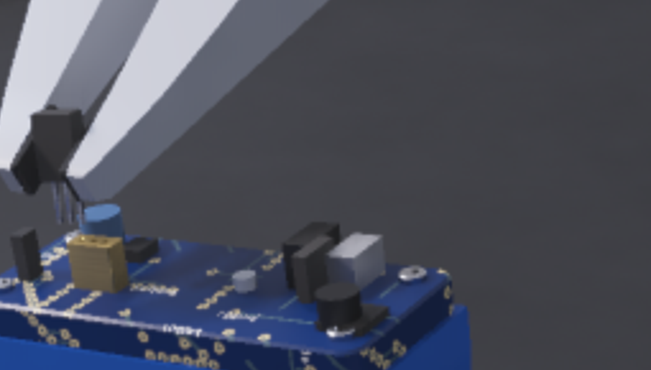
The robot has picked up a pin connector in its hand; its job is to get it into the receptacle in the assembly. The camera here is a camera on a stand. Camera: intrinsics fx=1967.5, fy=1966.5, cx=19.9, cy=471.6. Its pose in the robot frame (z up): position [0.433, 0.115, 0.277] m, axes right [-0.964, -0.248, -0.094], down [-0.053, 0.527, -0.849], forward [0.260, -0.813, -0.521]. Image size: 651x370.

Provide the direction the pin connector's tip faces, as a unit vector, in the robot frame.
[-0.11, 0.17, -0.98]
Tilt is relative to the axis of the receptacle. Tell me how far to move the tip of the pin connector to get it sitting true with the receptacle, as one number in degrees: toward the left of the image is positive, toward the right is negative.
-2°
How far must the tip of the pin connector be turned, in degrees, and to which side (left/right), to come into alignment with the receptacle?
2 degrees, right
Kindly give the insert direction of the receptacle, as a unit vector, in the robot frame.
[-0.11, 0.05, -0.99]
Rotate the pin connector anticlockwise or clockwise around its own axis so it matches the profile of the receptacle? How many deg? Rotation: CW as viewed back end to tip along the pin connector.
Can't tell exactly from this view: somewhere between 14° clockwise and 22° anticlockwise. I'd look again from closer, or from another side.
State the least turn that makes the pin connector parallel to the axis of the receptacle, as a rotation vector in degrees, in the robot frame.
[-7, 0, 1]
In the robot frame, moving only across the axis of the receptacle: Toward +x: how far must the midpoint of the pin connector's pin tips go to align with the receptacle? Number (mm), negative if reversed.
-3.2
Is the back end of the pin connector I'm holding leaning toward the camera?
No.
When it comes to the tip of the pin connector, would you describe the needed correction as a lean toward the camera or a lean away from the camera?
Away
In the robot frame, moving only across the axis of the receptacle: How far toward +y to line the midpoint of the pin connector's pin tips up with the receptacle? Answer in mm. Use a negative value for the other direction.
-0.3
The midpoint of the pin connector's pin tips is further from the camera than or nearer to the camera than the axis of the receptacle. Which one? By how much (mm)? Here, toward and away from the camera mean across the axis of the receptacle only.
Further, 0.7 mm
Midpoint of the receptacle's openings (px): (93, 240)
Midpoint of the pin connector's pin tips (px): (72, 223)
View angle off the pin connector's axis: 77°
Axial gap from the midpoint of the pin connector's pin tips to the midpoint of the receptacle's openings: 3.7 mm
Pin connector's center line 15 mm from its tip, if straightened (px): (56, 140)
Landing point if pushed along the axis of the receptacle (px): (75, 242)
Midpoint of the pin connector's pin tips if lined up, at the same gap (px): (90, 220)
